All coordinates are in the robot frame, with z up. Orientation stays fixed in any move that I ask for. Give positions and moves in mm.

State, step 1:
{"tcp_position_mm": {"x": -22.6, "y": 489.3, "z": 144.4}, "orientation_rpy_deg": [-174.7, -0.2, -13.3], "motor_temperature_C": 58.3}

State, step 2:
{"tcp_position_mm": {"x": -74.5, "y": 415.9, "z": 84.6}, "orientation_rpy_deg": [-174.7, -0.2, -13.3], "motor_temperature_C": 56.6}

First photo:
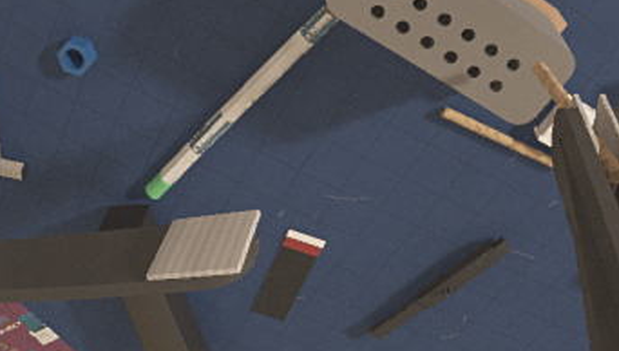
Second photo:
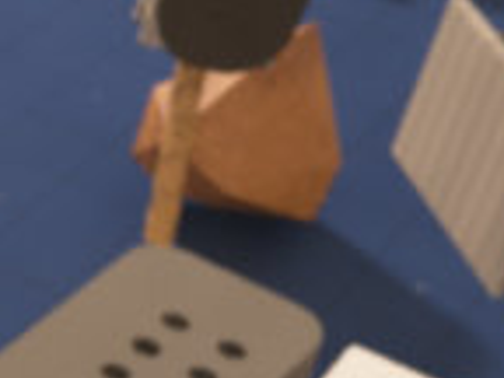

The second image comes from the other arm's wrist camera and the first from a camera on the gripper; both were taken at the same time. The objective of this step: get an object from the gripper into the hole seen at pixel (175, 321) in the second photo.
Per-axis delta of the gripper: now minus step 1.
{"x": -51.9, "y": -73.4, "z": -59.8}

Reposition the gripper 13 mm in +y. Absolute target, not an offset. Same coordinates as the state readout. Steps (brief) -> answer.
Now at {"x": -74.5, "y": 415.9, "z": 84.6}
Move by {"x": 0.0, "y": 13.0, "z": 0.0}
x: -74.5 + 0.0 = -74.5
y: 415.9 + 13.0 = 428.9
z: 84.6 + 0.0 = 84.6
Final answer: {"x": -74.5, "y": 428.9, "z": 84.6}
